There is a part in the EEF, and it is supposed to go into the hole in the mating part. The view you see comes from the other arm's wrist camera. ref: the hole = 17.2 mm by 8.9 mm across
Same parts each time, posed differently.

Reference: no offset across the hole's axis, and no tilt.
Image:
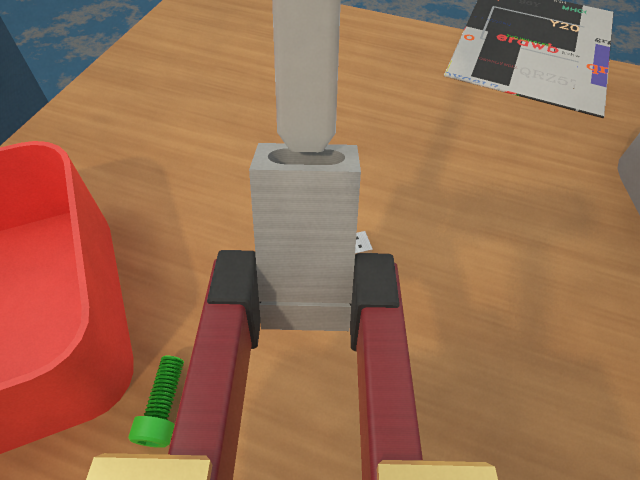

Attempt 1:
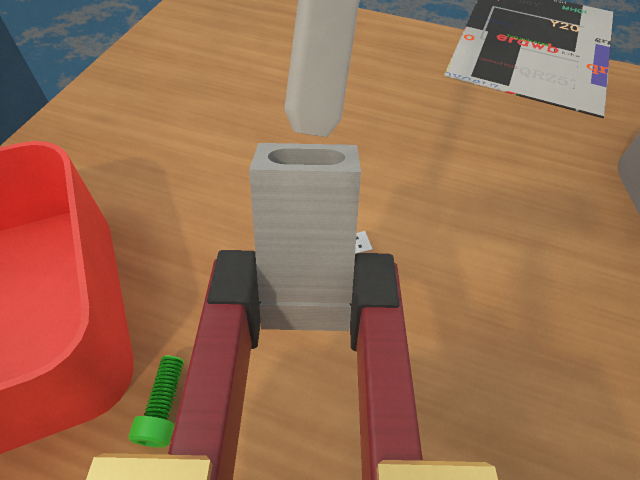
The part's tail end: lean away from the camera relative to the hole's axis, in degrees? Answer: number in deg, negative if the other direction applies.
21
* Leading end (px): (310,134)
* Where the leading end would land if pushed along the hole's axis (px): (310,166)
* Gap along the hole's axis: 7.0 mm

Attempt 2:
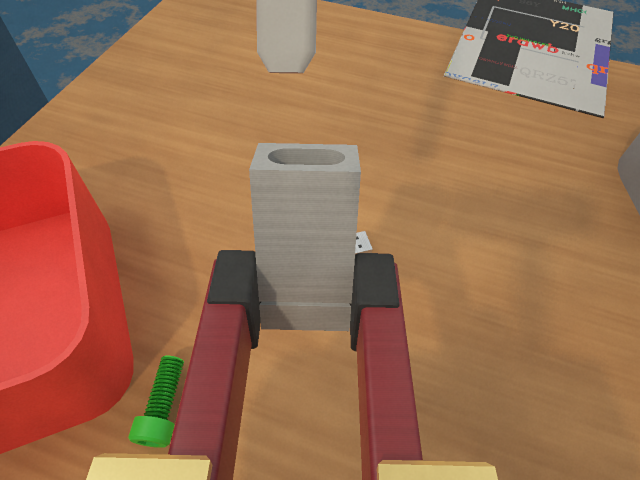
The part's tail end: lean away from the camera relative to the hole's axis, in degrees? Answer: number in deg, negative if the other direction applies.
18
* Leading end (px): (286,72)
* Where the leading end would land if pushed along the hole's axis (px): (287,146)
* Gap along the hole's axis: 16.5 mm

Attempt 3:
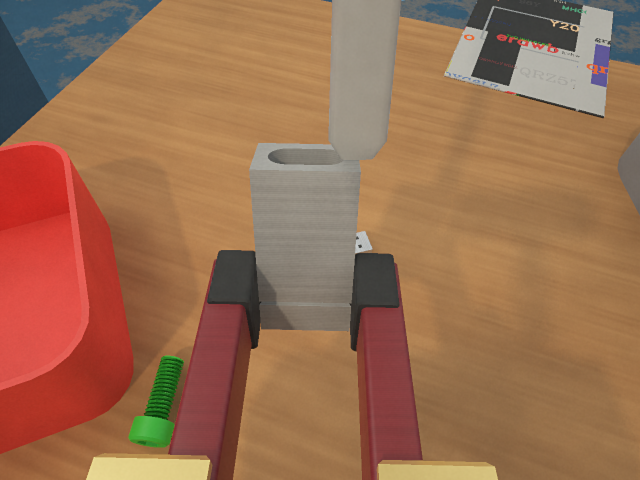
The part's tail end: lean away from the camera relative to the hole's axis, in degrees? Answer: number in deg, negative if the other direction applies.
0
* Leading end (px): (356,157)
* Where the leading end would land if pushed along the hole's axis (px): (356,159)
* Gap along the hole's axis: 0.5 mm

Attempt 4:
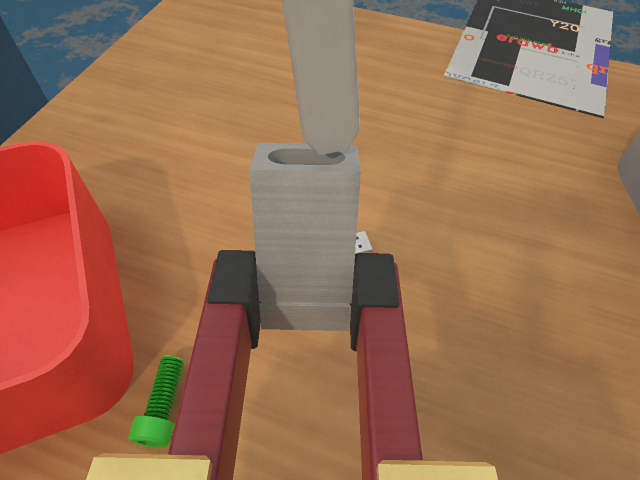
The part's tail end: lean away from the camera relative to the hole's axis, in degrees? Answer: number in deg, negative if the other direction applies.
-8
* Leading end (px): (332,149)
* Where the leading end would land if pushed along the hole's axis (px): (332,157)
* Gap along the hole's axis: 1.9 mm

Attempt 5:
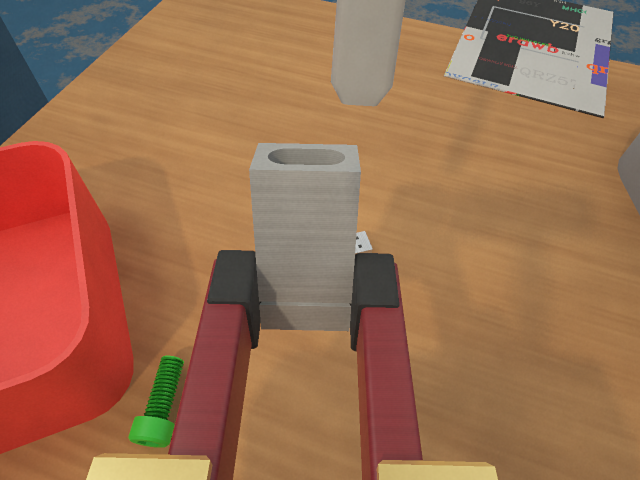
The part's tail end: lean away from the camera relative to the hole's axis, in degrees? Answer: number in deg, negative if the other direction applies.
0
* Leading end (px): (359,103)
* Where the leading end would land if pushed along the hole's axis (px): (356,157)
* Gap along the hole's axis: 11.9 mm

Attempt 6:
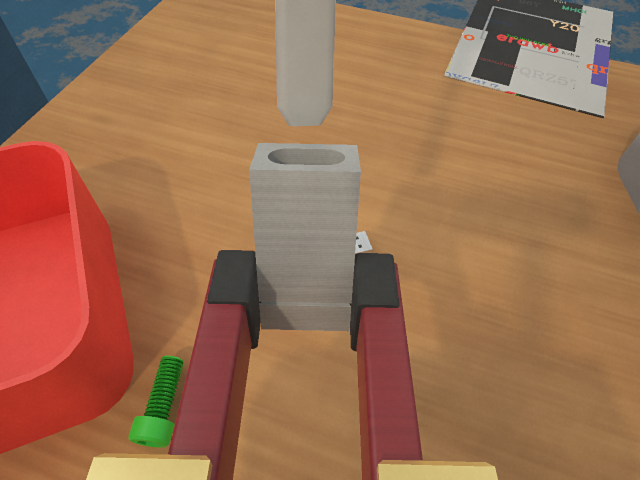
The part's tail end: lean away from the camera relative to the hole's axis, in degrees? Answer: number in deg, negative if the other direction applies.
9
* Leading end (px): (304,124)
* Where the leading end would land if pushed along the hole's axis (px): (304,146)
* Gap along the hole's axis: 5.1 mm
